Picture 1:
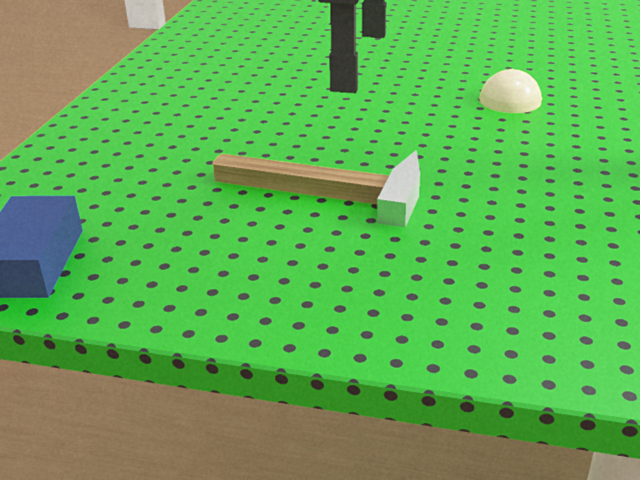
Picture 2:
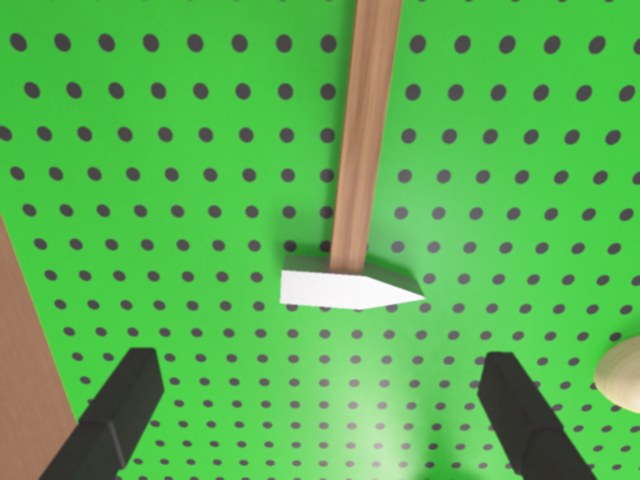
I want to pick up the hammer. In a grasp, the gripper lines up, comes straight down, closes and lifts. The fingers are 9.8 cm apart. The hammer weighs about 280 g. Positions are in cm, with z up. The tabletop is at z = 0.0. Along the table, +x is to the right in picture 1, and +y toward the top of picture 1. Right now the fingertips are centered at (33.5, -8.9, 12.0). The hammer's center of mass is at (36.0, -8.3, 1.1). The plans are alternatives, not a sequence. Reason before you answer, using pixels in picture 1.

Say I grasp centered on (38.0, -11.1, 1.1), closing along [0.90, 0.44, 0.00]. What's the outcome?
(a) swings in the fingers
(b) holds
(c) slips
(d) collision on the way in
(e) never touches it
Open fingertips: (363, 224) and (474, 192)
Their height above the table: 1.1 cm
Way in: clear.
The fingers overlap it by 1.1 cm from their tips.
They meet a corner or a slope.
That's too steep for friction to hold.
Answer: c

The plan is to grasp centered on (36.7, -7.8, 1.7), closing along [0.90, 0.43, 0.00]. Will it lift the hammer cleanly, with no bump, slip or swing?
Open fingertips: (344, 194) and (451, 166)
Their height above the table: 1.7 cm
Way in: clear.
The fingers overlap it by 0.5 cm from their tips.
Width at the pads: 3.8 cm
Once gripped, the pads press on it about 5° from head-on.
Weight: about 280 g
Center of mass: (390, 189), 1.2 cm horizontally from the middle of where it's gripped
The pads can hold that.
Answer: Yes

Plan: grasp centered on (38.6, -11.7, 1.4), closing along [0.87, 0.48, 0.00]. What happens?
Open fingertips: (373, 226) and (480, 191)
Their height above the table: 1.4 cm
Way in: clear.
The fingers overlap it by 0.8 cm from their tips.
They only catch its edge, so the first finger pushes it aside.
Answer: A finger catches its edge, and pushes it aside.

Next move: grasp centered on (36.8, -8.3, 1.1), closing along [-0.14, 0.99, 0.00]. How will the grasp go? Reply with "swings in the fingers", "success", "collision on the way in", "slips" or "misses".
Open fingertips: (388, 160) and (415, 222)
Their height above the table: 1.1 cm
Way in: clear.
The fingers overlap it by 1.1 cm from their tips.
Width at the pads: 6.5 cm
Once gripped, the pads press on it about 15° from head-on.
Weight: about 280 g
Center of mass: (390, 189), 1.0 cm horizontally from the middle of where it's gripped
The pads can hold that.
Answer: success

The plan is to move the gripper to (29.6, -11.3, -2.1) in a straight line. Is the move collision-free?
Path of the gripper's tip: (360, 61) to (310, 246)
Height above the table: 12.0 cm to -2.1 cm
After 10.9 cm, a finger hits the hammer at (327, 168).
Answer: No

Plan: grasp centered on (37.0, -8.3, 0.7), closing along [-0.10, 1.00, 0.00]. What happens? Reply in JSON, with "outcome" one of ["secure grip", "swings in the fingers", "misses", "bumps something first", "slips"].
Open fingertips: (393, 165) and (415, 227)
Their height above the table: 0.7 cm
Way in: clear.
The fingers overlap it by 1.5 cm from their tips.
Width at the pads: 7.0 cm
Once gripped, the pads press on it about 15° from head-on.
Weight: about 280 g
Center of mass: (390, 189), 1.0 cm horizontally from the middle of where it's gripped
The pads can hold that.
Answer: {"outcome": "secure grip"}
